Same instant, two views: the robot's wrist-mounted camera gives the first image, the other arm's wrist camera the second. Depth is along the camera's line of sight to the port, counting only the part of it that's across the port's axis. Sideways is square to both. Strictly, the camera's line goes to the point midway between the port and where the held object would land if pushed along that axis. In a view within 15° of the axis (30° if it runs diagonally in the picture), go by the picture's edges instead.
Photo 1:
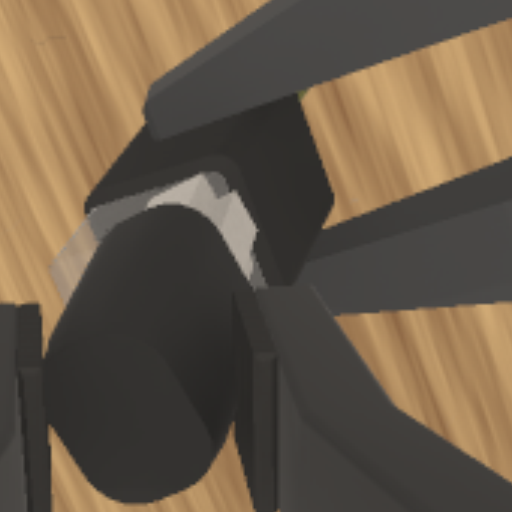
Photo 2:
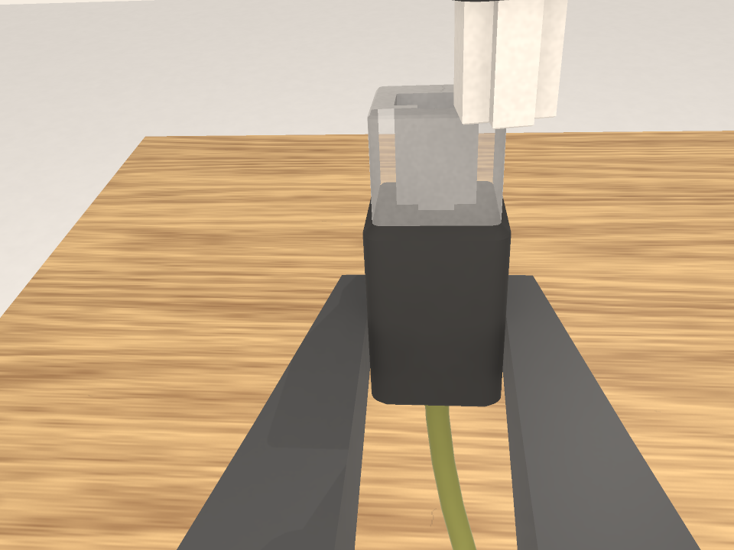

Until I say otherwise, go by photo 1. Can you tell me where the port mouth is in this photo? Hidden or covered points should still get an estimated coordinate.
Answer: (144, 317)
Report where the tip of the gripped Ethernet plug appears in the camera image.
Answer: (202, 230)
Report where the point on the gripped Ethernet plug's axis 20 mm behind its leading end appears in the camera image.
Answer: (170, 309)
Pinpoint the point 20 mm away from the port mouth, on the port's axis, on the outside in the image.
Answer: (90, 403)
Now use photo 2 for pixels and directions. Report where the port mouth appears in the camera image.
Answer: (436, 98)
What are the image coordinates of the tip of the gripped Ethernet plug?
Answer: (503, 112)
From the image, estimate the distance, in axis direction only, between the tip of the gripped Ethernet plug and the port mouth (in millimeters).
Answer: 0.7
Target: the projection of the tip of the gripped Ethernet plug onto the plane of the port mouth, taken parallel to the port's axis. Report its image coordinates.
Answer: (502, 117)
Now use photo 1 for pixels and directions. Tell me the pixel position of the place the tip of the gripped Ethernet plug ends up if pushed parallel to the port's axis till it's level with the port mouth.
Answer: (204, 227)
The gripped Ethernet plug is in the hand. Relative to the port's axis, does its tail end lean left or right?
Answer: Right
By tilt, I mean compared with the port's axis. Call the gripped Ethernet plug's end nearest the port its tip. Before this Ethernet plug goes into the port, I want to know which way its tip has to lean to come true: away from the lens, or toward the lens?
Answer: Toward the lens
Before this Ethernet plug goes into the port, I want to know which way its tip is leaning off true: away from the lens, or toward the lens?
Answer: Away from the lens
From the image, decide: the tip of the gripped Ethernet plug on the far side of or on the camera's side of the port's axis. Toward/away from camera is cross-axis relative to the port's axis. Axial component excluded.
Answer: Camera's side
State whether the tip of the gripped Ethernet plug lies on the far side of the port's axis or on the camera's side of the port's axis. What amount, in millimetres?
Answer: 13.9 mm to the camera's side
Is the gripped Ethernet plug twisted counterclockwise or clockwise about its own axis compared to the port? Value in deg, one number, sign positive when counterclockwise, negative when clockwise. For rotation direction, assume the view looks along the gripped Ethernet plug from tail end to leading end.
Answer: +8
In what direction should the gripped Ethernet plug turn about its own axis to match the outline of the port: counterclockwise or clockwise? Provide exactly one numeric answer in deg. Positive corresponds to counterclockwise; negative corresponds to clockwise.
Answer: -8
